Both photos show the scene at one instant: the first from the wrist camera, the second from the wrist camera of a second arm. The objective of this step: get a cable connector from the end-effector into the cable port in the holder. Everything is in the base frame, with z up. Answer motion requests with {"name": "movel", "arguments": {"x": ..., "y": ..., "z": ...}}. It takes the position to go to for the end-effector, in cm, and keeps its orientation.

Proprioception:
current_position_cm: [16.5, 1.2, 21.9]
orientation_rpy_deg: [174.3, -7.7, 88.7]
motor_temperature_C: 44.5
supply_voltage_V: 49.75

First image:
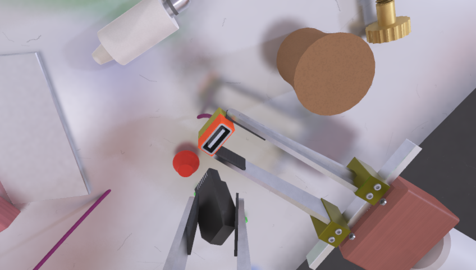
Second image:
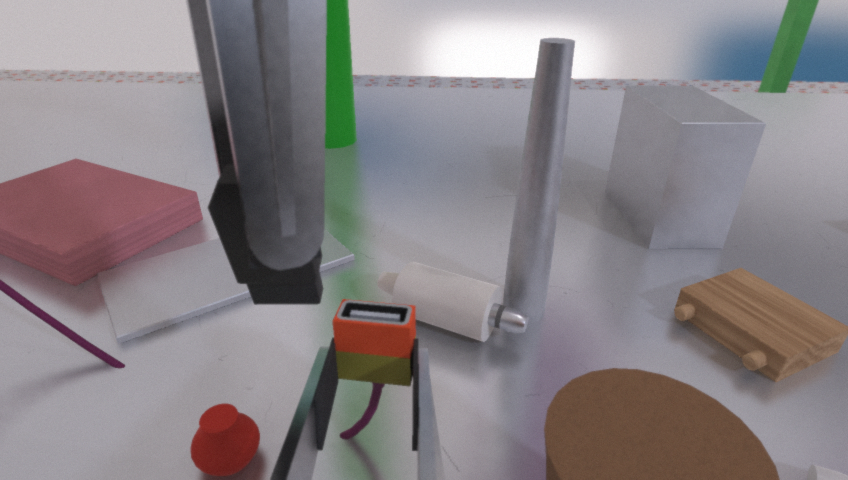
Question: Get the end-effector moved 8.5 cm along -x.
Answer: {"name": "movel", "arguments": {"x": 8.0, "y": 1.2, "z": 21.9}}

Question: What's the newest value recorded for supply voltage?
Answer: 49.75 V
